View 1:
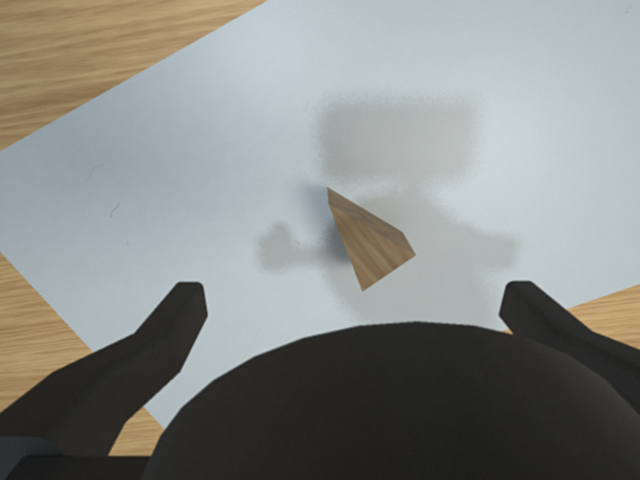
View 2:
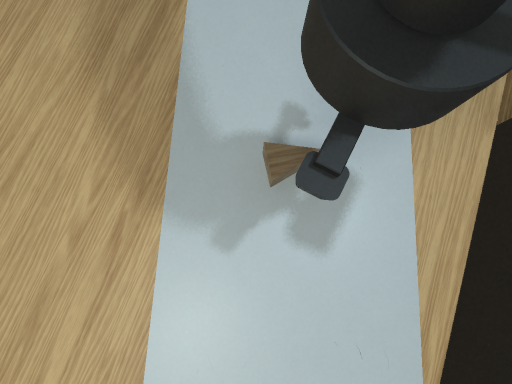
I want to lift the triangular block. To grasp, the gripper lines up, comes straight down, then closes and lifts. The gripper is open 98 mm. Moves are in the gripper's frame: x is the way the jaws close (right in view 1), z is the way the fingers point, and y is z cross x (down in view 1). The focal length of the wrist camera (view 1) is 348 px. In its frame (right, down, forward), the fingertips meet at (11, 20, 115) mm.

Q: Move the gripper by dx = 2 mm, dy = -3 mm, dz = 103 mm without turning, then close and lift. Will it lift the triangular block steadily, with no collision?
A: Yes.

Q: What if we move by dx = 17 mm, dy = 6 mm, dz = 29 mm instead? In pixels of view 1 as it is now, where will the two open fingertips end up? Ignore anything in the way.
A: (270, 273) and (507, 273)

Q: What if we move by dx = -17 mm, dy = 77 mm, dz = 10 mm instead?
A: (197, 433) and (417, 433)

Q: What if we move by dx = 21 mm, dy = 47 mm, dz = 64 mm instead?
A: (289, 307) and (465, 307)

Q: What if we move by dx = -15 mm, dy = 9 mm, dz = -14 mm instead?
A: (147, 352) and (468, 351)

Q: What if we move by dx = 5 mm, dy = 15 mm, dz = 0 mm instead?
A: (227, 336) and (508, 335)

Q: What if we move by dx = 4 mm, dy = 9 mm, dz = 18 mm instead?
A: (232, 295) and (484, 294)

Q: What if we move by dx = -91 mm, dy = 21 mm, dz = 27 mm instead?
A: (16, 308) and (246, 308)
